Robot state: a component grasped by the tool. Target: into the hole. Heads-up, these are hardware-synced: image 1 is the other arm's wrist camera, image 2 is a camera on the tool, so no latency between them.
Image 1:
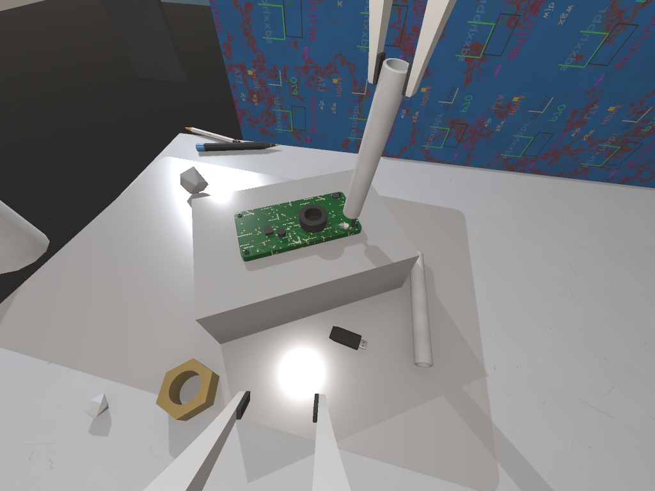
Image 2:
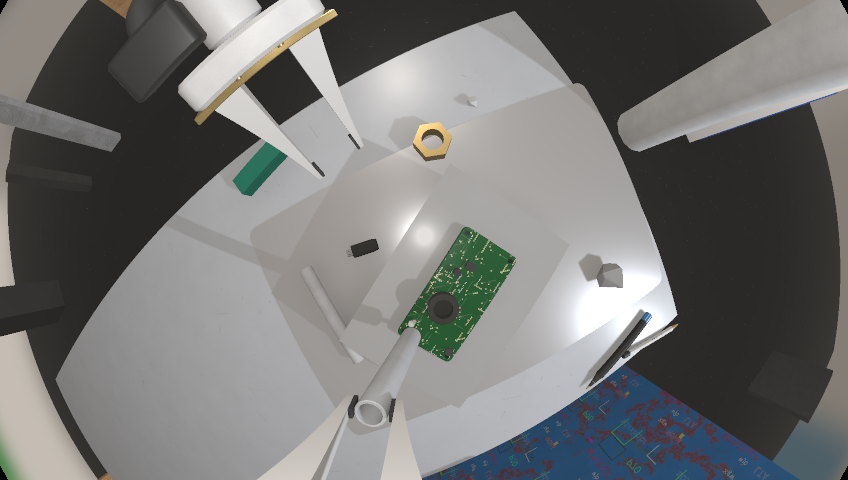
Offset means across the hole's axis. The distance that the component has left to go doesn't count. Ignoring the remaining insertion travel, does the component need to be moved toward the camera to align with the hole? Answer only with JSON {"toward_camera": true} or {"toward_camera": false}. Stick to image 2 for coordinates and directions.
{"toward_camera": true}
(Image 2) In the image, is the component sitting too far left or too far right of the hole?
Left
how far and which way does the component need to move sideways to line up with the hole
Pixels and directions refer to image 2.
29 mm right
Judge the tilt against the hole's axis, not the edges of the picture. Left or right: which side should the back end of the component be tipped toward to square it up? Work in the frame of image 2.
Right
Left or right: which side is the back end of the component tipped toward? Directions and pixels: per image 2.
Left
